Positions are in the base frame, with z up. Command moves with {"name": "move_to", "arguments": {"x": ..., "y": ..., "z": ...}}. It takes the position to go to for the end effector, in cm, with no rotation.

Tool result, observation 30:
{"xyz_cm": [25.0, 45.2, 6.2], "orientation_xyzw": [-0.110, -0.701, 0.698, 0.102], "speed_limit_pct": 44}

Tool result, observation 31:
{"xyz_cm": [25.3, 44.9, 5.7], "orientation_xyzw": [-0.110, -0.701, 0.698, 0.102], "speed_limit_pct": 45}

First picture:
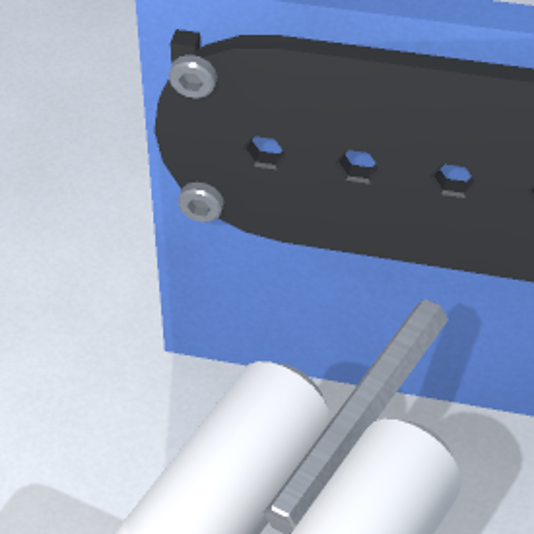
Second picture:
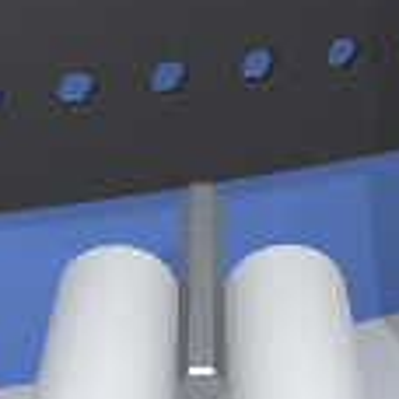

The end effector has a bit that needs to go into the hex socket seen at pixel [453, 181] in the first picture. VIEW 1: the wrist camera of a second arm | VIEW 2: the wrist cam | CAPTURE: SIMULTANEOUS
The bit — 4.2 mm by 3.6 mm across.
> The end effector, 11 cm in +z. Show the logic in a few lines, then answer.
Now at [25.3, 44.9, 5.7]
Move by [0.0, 0.0, 11.0]
x: 25.3 + 0.0 = 25.3
y: 44.9 + 0.0 = 44.9
z: 5.7 + 11.0 = 16.7
Answer: {"name": "move_to", "arguments": {"x": 25.3, "y": 44.9, "z": 16.7}}
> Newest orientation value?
[-0.110, -0.701, 0.698, 0.102]
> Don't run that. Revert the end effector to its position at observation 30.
{"name": "move_to", "arguments": {"x": 25.0, "y": 45.2, "z": 6.2}}
